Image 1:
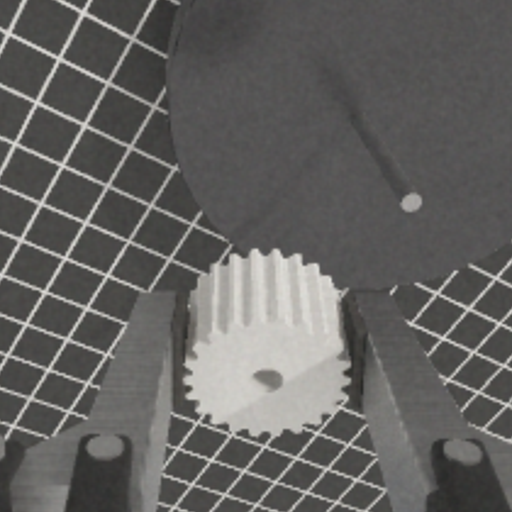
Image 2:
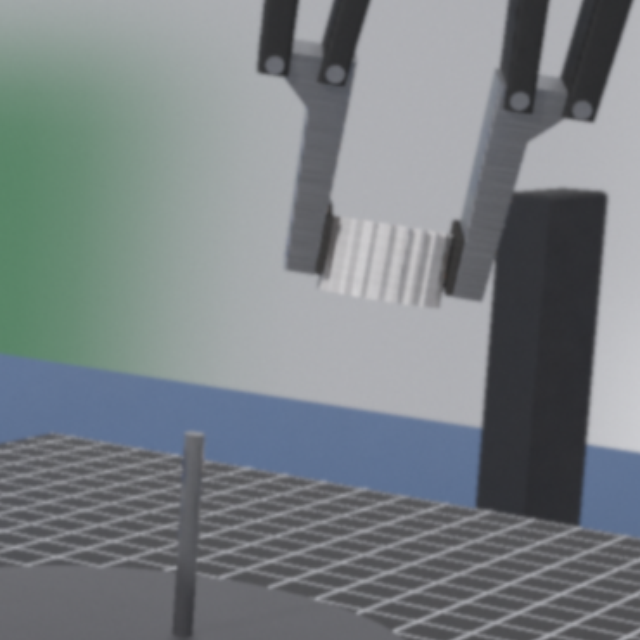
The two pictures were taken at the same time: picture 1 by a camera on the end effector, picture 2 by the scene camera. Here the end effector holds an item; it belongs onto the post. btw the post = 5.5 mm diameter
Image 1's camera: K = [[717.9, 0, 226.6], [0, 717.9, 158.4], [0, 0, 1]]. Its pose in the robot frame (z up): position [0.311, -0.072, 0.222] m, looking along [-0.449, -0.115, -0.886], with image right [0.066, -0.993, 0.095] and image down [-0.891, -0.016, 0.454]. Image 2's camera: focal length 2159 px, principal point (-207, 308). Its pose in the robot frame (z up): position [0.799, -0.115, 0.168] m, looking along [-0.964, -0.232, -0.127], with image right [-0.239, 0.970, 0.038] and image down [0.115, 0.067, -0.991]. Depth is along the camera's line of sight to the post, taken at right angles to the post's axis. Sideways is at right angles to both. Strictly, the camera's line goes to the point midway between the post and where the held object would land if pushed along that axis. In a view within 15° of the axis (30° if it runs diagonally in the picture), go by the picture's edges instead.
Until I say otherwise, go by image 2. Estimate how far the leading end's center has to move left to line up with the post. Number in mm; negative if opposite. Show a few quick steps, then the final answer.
Leading end at (377, 297), post at (194, 433)
Gap along the axis ≈ 39.4 mm
Pushed straight on, it lands at (366, 445)
Its miss has a component of 172.5 px right
Scale that way ≈ 3.85 px/mm
Offset = 172.5 / 3.85 = 44.8 mm
So: 44.8

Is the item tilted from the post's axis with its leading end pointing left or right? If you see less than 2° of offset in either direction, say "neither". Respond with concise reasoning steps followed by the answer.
Leading end at (377, 297)
10 mm back along its center line: (384, 260)
If it were straight, that would be at (380, 259)
The difference has a component of 4.1 px right
At about 3.95 px/mm, that's 4.1 / 3.95 = 1.0 mm
Its tail end leans asin(1.0 / 10) = 6° that way, so its leading end points left
So: Left

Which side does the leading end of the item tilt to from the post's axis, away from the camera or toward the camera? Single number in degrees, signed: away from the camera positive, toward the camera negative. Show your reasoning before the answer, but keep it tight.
If it were straight, the item would be seen about 84° from end-on
It's seen about 88° from end-on
Its tail end leans 88 - 84 = 4° away from the camera, so its leading end points toward the camera
So: -4
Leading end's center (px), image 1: (263, 308)
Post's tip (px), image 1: (411, 202)
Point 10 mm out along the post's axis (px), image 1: (424, 222)
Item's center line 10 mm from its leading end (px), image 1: (265, 343)
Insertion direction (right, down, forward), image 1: [-0.10, -0.45, 0.89]
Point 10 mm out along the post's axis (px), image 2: (197, 396)
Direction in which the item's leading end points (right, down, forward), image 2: [-0.15, 0.98, 0.08]
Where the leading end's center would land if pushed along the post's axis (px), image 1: (242, 211)

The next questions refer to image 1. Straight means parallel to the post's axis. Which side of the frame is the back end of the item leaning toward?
Left

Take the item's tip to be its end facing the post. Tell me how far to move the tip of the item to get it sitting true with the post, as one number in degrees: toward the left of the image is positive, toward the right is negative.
7°

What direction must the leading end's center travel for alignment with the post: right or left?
Right

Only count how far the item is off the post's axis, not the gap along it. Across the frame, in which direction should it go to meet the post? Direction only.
right
